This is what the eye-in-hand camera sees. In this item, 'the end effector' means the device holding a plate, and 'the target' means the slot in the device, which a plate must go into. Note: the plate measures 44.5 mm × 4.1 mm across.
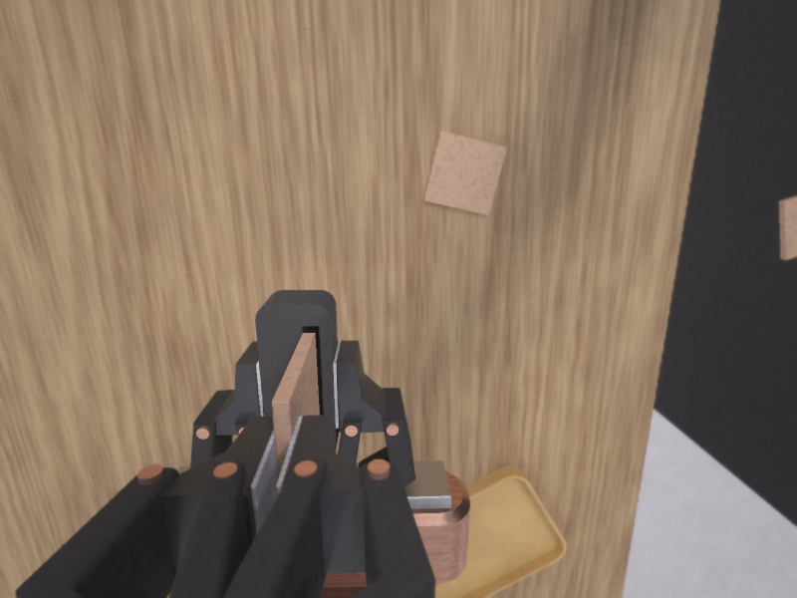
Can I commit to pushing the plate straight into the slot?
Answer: Yes. It's lined up and straight, so push it straight in.
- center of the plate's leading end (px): (312, 392)
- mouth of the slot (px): (313, 387)
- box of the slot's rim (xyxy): [302, 326, 324, 443]
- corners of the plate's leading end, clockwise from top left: (302, 332), (315, 332), (321, 447), (310, 447)
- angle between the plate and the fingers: 0 degrees
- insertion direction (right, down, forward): [-0.04, -0.30, 0.95]
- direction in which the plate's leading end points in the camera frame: [-0.04, -0.30, 0.95]
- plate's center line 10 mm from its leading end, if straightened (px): (308, 407)
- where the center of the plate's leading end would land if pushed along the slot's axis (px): (313, 387)
